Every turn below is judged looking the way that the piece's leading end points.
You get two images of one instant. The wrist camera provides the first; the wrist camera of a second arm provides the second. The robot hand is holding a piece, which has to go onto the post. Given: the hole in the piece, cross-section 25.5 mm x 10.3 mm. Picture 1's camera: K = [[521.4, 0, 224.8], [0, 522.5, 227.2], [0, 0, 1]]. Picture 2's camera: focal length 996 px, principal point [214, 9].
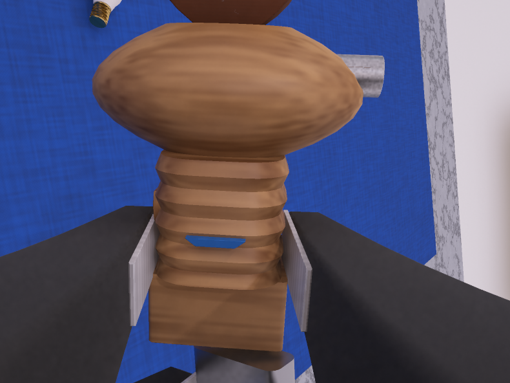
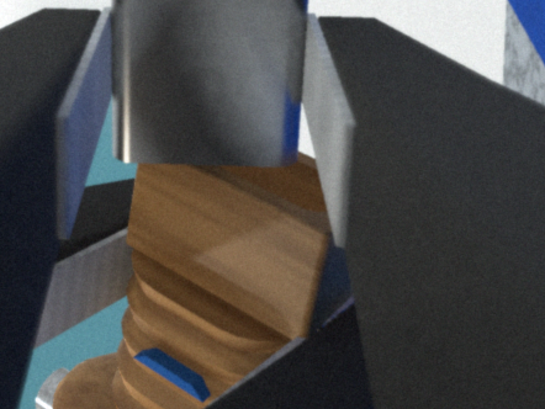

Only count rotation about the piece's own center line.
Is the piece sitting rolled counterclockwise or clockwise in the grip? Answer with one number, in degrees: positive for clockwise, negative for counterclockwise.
5
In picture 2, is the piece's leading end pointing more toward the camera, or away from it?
Toward
